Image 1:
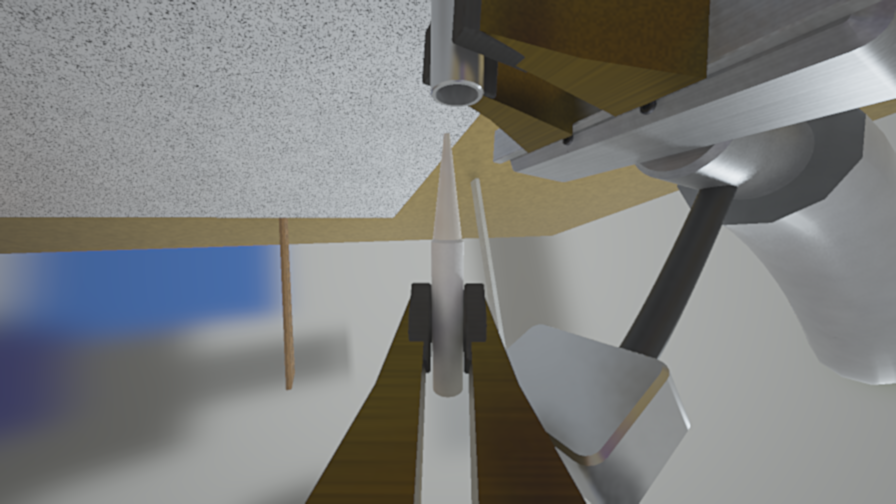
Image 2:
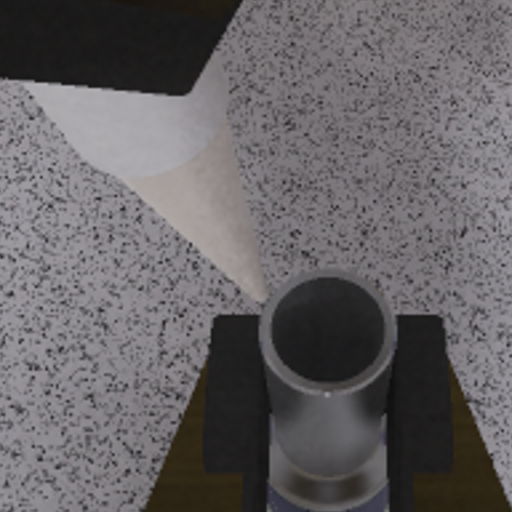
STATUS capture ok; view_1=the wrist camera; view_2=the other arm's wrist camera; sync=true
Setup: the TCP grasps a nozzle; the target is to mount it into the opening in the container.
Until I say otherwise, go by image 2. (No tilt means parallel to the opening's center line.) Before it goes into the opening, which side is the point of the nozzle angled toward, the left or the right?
It's angled toward the right.

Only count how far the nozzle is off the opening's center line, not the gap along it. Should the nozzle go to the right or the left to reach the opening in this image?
The right

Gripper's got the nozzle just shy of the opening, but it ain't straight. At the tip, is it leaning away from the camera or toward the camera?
Away
